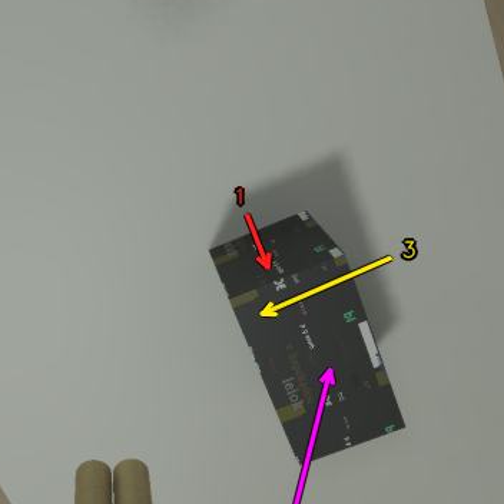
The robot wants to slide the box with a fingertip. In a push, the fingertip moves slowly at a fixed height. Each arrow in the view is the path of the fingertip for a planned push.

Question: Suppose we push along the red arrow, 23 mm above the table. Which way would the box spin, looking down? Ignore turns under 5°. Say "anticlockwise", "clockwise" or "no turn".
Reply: no turn
